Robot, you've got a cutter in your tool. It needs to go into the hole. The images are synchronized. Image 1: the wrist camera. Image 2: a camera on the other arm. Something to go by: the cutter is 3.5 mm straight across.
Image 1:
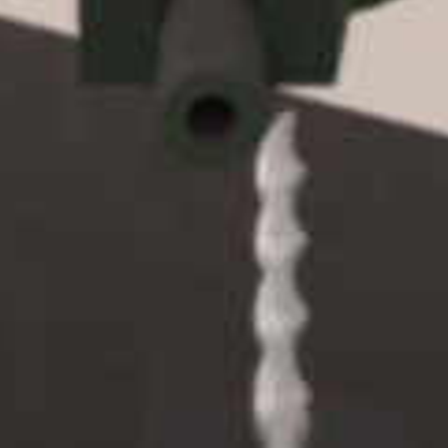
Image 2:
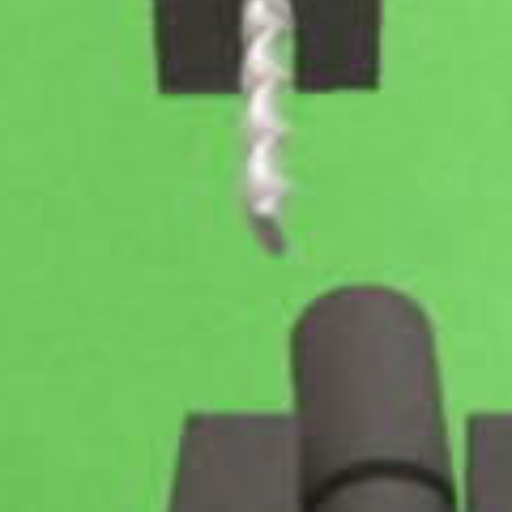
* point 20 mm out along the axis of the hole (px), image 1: [213, 233]
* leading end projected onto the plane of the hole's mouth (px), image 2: [273, 310]
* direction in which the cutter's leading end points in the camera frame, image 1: [0.02, -0.61, 0.79]
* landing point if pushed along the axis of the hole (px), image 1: [278, 89]
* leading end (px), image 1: [281, 131]
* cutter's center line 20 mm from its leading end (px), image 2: [267, 101]

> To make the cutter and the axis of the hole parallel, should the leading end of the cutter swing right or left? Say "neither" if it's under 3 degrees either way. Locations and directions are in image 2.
neither
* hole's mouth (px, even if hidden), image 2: [361, 339]

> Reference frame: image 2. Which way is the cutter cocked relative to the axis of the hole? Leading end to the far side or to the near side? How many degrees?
8 degrees to the near side

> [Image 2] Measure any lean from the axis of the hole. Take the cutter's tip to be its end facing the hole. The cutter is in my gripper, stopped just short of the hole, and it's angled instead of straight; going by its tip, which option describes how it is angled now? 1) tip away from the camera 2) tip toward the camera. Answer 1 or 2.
2
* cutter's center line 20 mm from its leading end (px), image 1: [282, 286]
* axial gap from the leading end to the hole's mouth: 0.80 cm

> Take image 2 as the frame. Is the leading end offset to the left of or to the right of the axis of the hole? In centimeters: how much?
0.50 cm left
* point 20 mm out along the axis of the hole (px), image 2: [342, 158]
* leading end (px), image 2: [268, 234]
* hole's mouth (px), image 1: [212, 118]

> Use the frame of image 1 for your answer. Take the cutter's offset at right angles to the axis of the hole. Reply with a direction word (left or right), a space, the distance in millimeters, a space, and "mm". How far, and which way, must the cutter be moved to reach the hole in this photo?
left 5.2 mm

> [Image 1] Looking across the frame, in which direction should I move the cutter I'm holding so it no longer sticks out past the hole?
To the left.
